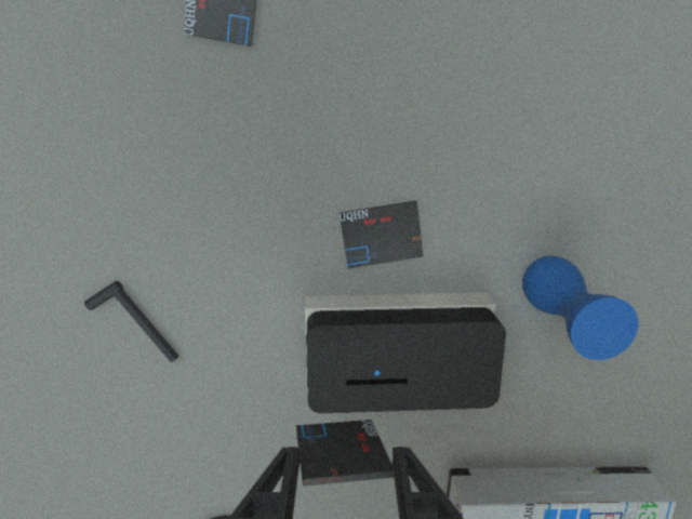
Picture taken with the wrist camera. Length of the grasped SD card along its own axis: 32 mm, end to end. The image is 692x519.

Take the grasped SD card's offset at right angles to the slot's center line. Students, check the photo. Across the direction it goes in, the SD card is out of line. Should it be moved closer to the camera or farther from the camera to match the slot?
Farther

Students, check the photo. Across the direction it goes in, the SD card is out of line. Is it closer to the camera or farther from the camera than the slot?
Closer

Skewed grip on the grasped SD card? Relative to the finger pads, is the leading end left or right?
Left

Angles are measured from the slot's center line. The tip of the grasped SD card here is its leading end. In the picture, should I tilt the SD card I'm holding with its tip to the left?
No

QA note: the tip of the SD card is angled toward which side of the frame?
Left

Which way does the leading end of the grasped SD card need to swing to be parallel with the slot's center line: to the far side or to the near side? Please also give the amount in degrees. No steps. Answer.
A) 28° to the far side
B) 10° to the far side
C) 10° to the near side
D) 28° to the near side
C

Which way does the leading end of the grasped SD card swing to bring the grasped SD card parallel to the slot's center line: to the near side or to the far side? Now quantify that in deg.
Near side, 10°

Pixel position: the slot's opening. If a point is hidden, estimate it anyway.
(376, 381)

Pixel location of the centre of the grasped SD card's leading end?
(334, 425)

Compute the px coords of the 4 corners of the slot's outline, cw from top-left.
(345, 379), (407, 378), (407, 383), (345, 385)

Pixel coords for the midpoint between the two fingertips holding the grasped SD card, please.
(345, 454)

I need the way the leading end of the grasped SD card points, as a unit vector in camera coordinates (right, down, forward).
[-0.14, -0.13, 0.98]

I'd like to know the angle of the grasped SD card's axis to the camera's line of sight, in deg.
25°

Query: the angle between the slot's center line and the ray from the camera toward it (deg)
32°

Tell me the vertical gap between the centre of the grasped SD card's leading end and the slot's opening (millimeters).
40.6 mm

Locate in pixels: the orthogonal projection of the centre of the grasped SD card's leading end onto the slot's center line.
(390, 448)

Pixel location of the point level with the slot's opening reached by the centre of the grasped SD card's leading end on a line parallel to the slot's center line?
(330, 361)
